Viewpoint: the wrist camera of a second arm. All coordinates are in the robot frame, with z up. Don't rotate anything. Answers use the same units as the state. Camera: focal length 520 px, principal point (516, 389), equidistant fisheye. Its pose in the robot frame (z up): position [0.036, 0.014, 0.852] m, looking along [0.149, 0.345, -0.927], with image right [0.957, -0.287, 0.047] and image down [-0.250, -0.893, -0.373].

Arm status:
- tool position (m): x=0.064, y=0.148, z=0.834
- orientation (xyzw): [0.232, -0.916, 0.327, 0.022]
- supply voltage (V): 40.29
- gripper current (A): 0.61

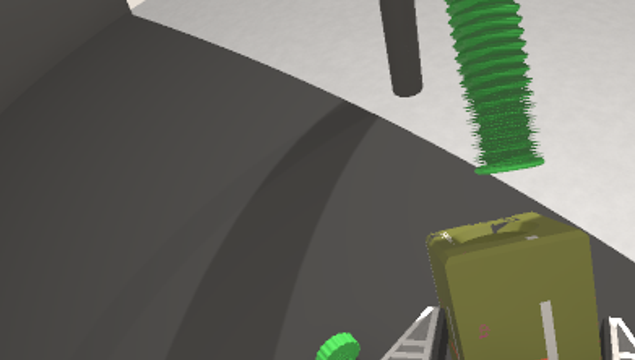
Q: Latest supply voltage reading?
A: 40.29 V
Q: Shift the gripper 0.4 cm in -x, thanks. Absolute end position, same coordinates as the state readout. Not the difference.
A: x=0.060, y=0.148, z=0.834
